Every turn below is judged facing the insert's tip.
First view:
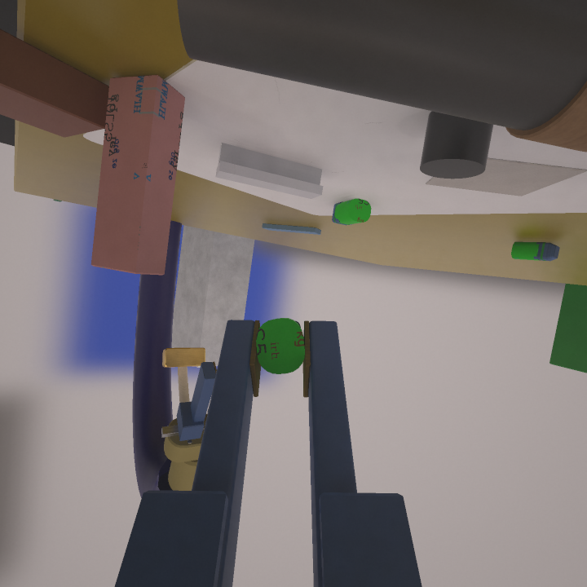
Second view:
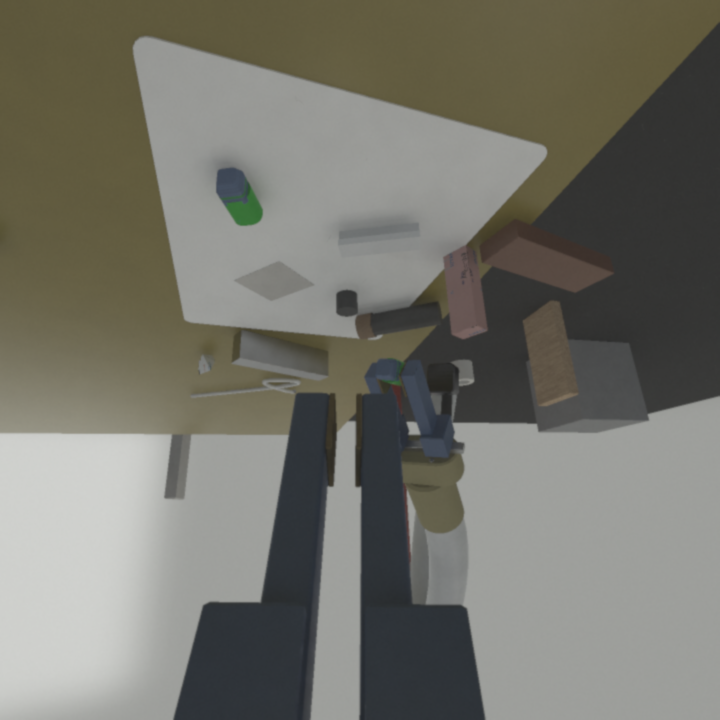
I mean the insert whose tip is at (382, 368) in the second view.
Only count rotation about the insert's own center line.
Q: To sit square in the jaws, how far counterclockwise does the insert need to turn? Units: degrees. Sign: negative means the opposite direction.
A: +6
